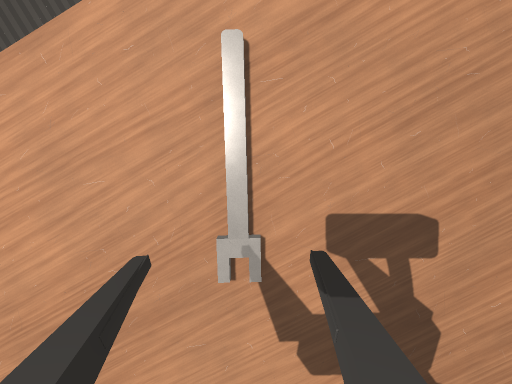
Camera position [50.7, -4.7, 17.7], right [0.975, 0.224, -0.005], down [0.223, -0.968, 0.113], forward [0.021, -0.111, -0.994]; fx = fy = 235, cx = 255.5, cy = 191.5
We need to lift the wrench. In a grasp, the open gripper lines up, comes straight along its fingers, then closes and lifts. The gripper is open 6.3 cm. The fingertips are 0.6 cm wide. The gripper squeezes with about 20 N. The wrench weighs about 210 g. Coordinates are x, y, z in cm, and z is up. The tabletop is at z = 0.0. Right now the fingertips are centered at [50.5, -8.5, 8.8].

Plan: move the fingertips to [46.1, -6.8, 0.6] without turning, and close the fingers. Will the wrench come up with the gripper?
No.

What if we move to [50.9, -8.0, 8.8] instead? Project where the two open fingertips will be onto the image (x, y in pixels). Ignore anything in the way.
[163, 250] and [324, 246]

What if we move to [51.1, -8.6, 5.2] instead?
[190, 237] and [304, 234]
